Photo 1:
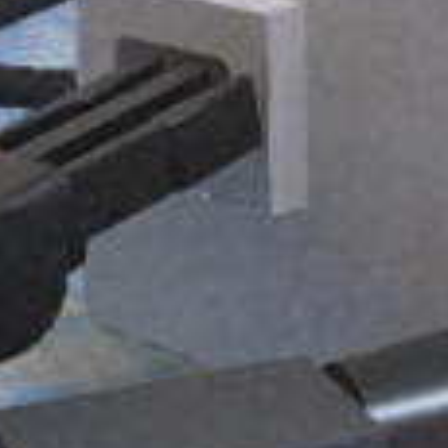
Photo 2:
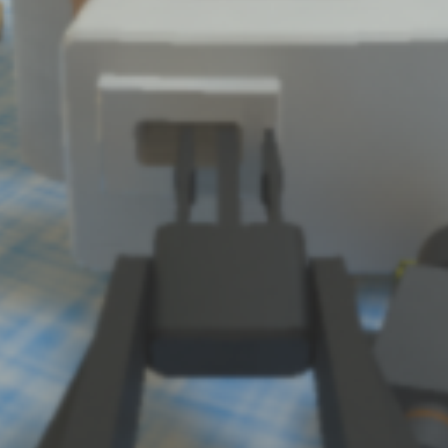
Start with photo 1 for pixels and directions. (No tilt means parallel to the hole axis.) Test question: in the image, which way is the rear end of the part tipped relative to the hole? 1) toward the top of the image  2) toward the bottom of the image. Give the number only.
2

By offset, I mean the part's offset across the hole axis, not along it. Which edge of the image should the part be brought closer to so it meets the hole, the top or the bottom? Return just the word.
top

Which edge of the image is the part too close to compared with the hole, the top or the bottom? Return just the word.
bottom

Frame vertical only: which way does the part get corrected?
Toward the top

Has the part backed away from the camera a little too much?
No
